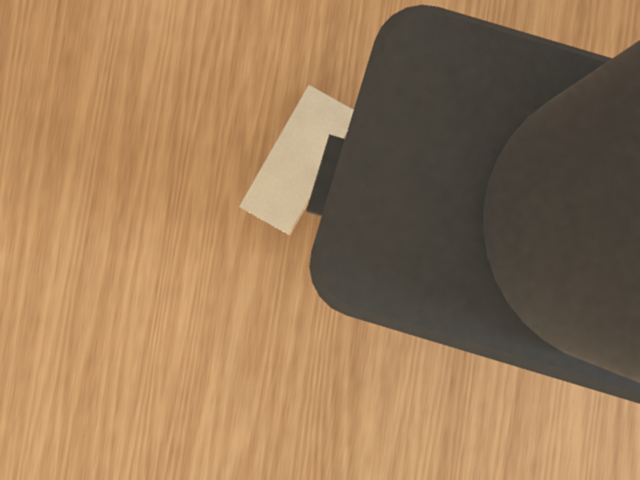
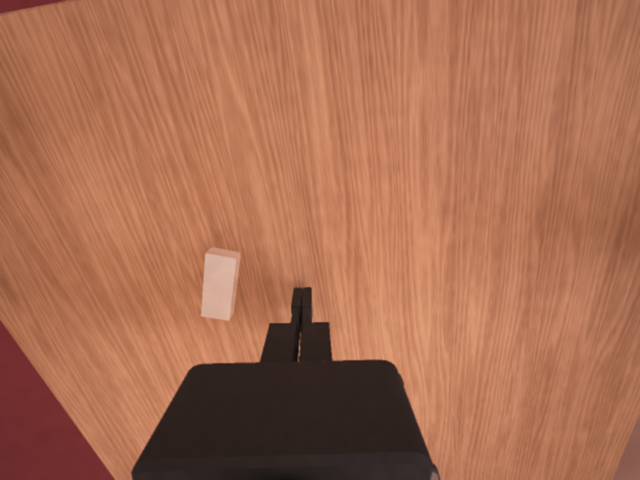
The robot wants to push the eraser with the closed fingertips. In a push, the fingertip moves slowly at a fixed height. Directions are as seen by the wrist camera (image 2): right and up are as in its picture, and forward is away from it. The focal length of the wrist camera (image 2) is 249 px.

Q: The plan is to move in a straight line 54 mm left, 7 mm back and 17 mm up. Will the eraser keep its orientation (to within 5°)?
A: No.
